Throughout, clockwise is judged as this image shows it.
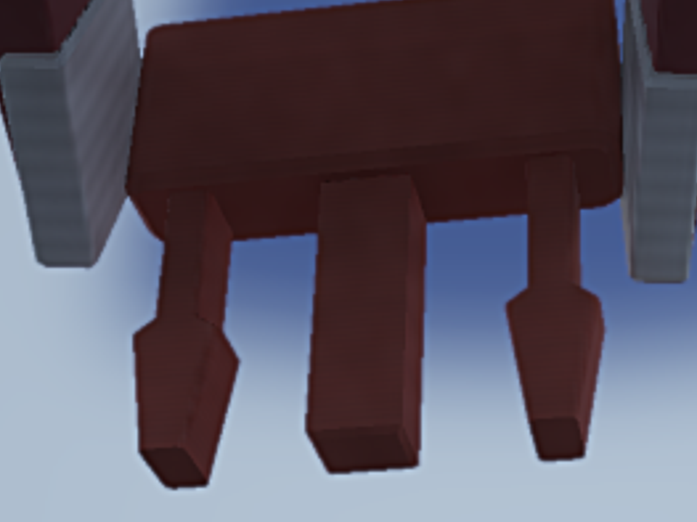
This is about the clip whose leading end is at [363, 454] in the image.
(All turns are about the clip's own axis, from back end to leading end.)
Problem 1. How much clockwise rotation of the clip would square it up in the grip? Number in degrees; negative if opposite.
10

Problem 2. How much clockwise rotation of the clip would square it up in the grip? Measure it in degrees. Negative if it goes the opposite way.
10
